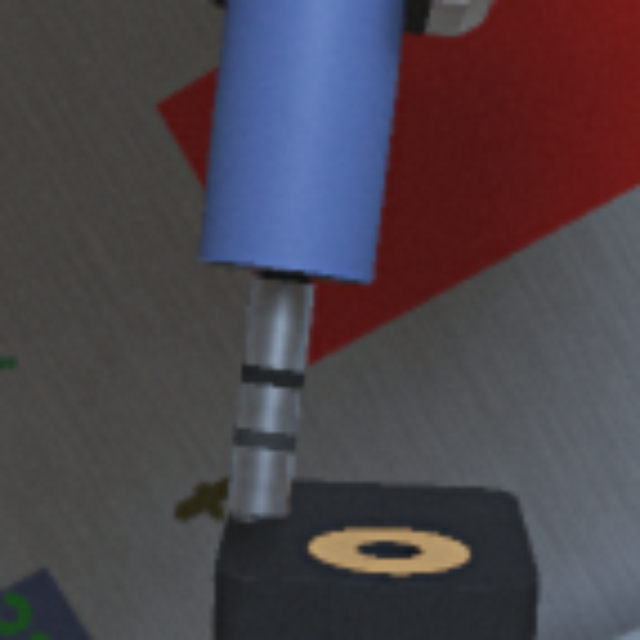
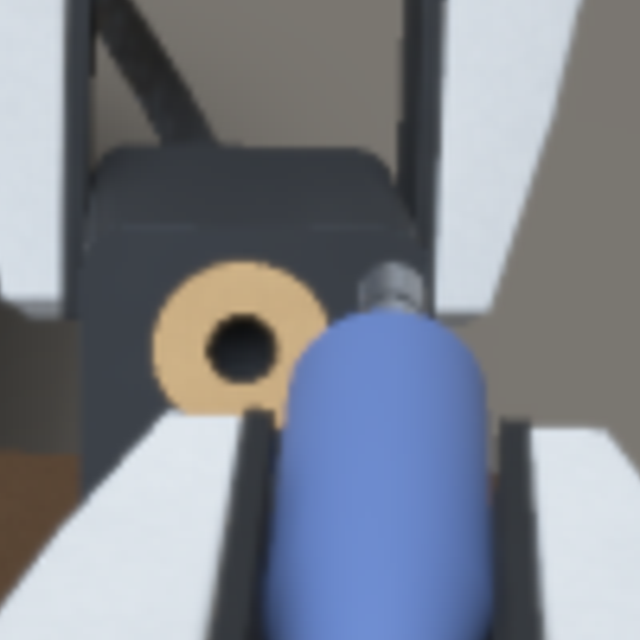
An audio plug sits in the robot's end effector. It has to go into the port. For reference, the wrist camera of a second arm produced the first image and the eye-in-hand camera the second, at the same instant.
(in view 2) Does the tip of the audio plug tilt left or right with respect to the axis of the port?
right
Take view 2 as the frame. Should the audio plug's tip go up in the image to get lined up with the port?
no
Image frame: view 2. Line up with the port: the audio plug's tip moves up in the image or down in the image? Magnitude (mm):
down, 3.7 mm
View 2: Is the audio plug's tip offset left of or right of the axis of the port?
right
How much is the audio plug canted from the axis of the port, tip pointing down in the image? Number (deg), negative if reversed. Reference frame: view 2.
-10
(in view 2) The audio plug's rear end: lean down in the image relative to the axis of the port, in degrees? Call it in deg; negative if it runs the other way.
10
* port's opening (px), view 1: [389, 550]
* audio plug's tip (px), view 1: [255, 521]
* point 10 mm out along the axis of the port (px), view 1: [396, 383]
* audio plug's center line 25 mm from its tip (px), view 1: [308, 69]
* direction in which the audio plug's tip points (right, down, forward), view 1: [-0.13, 0.98, 0.15]
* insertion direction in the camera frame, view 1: [-0.05, 0.94, 0.34]
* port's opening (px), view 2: [242, 349]
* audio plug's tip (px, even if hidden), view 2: [391, 289]
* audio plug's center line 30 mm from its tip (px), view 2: [381, 559]
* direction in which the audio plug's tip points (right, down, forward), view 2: [-0.02, -0.43, 0.90]
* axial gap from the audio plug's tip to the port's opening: 2.5 mm
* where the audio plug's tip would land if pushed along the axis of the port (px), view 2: [388, 279]
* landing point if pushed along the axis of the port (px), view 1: [254, 564]
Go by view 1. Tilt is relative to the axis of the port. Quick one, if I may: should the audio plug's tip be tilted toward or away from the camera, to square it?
Away
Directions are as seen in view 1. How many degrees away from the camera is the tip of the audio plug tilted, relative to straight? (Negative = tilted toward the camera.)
-11°
